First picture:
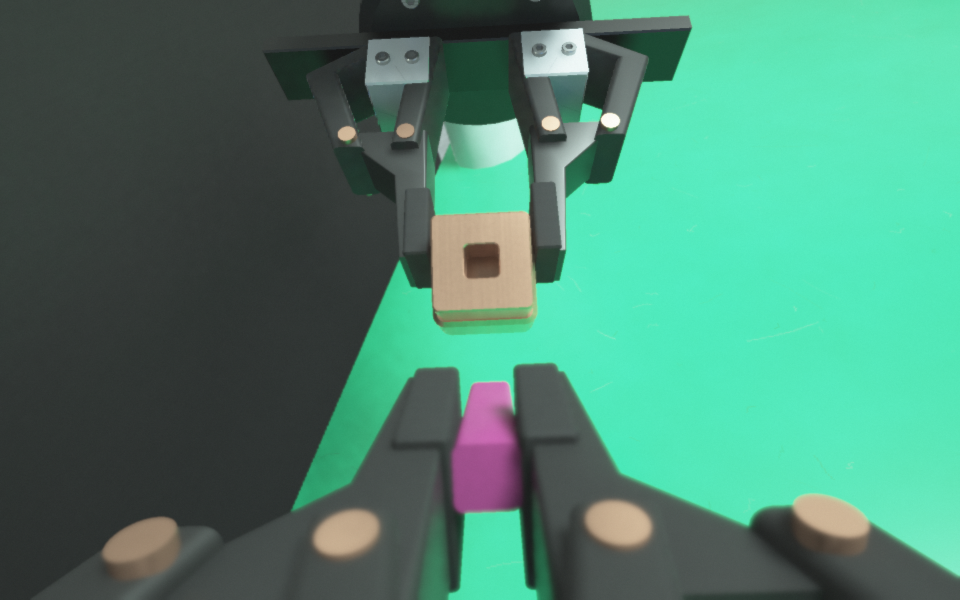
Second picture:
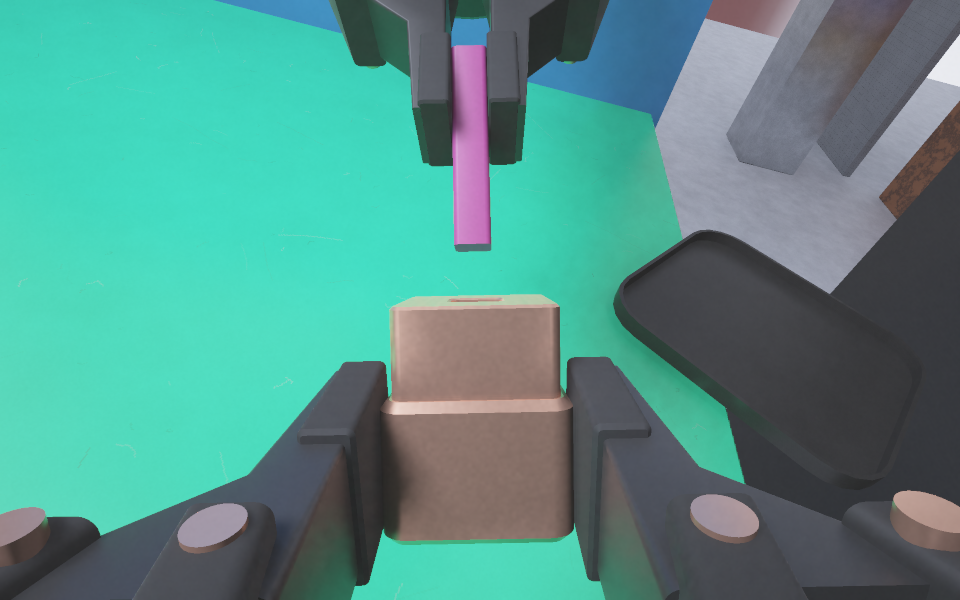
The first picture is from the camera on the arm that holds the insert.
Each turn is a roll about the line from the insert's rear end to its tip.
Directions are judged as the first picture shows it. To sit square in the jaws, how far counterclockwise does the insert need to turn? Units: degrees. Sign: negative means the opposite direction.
0
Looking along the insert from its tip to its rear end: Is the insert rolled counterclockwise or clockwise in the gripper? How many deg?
0°
